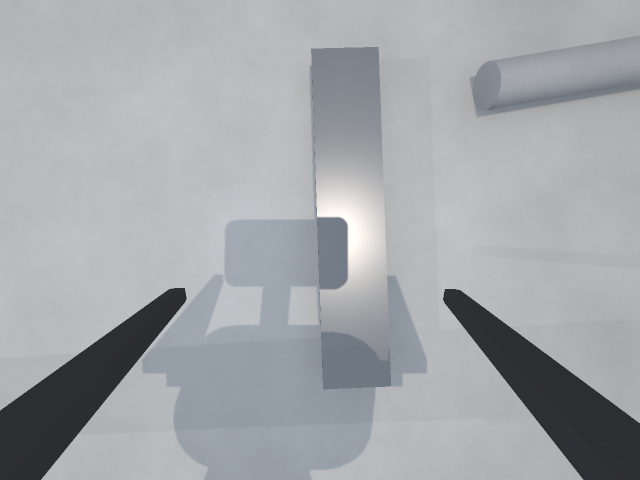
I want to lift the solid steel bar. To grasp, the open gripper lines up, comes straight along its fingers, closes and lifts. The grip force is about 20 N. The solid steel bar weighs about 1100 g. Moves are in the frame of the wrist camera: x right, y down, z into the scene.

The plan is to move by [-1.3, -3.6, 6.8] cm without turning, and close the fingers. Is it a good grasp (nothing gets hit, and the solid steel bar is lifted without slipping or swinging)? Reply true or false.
false
